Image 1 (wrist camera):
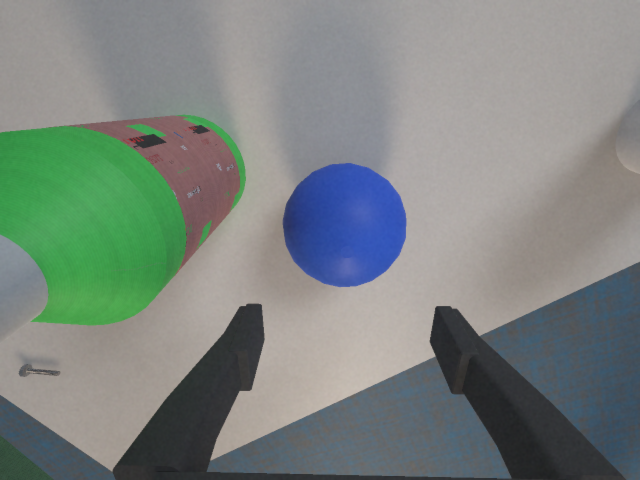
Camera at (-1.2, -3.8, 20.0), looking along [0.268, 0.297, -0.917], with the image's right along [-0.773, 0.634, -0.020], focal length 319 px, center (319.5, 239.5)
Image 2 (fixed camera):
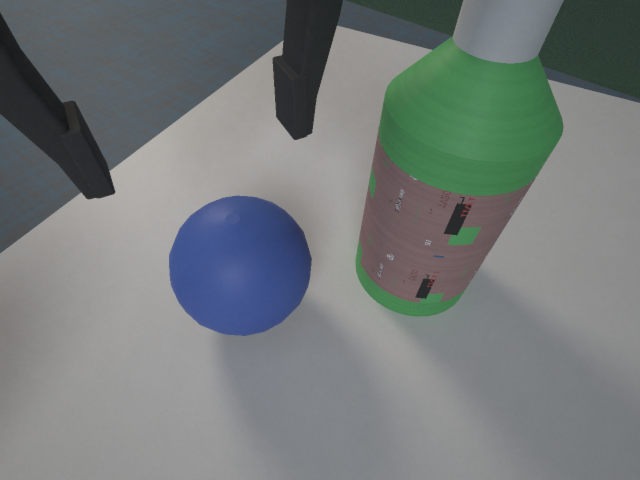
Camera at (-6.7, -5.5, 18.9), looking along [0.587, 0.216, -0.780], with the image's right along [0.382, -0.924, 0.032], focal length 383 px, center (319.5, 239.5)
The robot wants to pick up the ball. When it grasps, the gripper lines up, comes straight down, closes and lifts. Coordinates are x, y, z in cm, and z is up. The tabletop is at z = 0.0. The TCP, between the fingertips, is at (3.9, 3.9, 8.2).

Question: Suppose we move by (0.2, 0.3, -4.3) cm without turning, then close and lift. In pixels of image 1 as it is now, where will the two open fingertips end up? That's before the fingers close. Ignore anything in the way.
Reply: (278, 279) and (409, 280)

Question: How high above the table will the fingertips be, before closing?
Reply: 3.9 cm

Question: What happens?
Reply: It slips out as the fingers close.

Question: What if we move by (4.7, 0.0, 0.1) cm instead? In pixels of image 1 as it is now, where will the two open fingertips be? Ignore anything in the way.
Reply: (193, 372) and (348, 375)

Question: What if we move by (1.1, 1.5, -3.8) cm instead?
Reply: (279, 306) and (409, 307)

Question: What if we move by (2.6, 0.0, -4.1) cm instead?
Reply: (244, 300) and (372, 302)

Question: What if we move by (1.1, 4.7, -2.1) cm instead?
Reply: (313, 360) and (448, 362)
